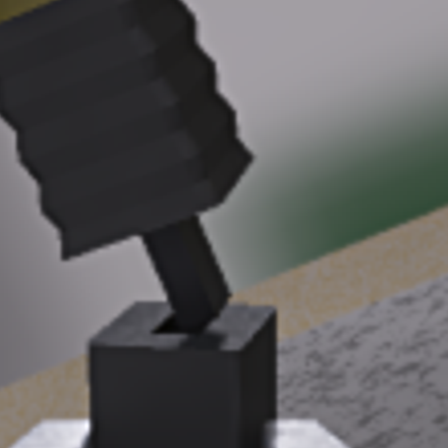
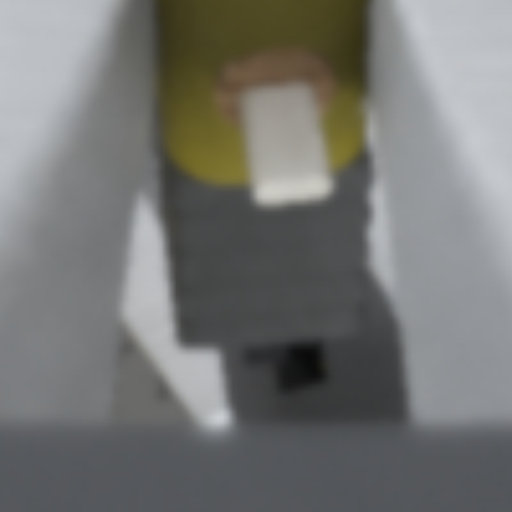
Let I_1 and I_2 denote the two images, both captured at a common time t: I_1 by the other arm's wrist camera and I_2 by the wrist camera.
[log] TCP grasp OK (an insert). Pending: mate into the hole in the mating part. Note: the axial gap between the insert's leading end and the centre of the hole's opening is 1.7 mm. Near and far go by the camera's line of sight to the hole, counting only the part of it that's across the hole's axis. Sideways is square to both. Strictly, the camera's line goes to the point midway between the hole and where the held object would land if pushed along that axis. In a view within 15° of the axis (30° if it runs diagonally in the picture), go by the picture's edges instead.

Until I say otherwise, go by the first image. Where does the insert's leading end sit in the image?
[207, 313]

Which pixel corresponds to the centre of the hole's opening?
[185, 324]

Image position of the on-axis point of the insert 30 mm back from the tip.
[86, 34]

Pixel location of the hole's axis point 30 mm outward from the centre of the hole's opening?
[177, 24]

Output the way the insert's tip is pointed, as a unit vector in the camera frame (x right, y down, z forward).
[0.39, 0.89, 0.25]

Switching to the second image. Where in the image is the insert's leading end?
[260, 335]

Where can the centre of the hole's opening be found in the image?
[297, 351]

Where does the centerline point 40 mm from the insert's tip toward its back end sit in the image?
[261, 54]

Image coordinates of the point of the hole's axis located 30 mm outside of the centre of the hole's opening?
[183, 212]

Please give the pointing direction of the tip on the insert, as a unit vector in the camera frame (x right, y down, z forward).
[0.01, 0.75, 0.66]

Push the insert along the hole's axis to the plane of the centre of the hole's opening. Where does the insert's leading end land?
[266, 342]

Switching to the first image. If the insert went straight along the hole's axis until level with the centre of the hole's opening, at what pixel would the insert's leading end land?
[207, 329]

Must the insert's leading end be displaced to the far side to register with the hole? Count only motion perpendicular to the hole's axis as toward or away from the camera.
Yes

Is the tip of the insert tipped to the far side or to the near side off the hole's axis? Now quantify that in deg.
Far side, 2 degrees

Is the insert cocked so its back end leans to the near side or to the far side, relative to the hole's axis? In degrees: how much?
Near side, 2 degrees

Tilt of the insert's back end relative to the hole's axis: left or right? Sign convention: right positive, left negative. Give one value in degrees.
-21

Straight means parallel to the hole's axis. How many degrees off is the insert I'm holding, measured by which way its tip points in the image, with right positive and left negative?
21°

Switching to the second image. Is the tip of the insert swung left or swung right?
It's swung left.

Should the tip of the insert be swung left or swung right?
It should be swung right.
